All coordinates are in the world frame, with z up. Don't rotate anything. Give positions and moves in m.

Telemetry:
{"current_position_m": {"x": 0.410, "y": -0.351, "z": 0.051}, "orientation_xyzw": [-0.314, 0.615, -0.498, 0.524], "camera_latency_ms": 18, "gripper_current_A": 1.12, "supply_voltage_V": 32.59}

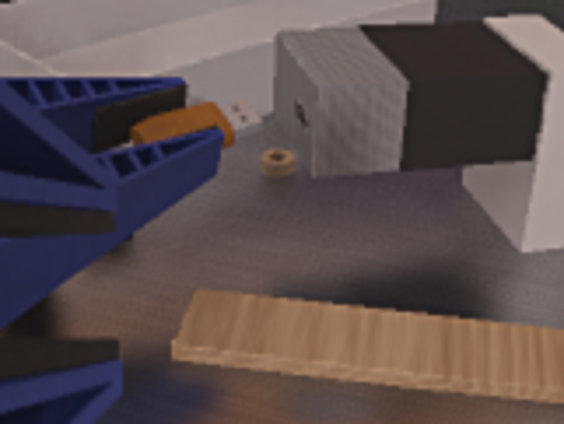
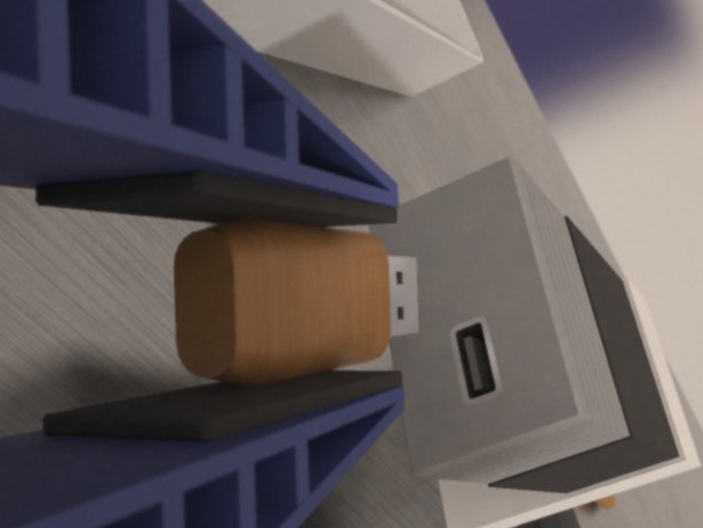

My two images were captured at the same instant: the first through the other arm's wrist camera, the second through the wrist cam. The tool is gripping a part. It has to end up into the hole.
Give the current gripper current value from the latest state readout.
1.12 A
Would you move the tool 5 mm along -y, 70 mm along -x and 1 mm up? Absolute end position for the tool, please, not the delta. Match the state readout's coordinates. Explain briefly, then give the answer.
Now at {"x": 0.410, "y": -0.351, "z": 0.051}
Move by {"x": -0.070, "y": -0.005, "z": 0.001}
x: 0.410 - 0.070 = 0.340
y: -0.351 - 0.005 = -0.356
z: 0.051 + 0.001 = 0.052
Answer: {"x": 0.340, "y": -0.356, "z": 0.052}
